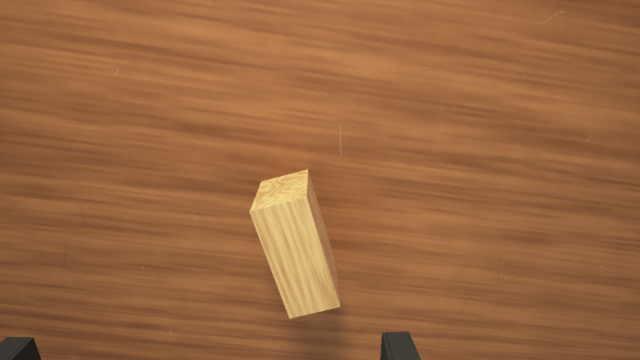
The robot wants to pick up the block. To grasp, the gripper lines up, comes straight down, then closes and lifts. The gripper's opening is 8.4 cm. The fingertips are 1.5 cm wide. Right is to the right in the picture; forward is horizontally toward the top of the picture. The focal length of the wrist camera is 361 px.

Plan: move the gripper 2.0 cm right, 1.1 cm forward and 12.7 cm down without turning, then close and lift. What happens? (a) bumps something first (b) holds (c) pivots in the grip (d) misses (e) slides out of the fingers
e

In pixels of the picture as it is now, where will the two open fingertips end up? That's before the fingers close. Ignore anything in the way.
(230, 163) and (378, 162)
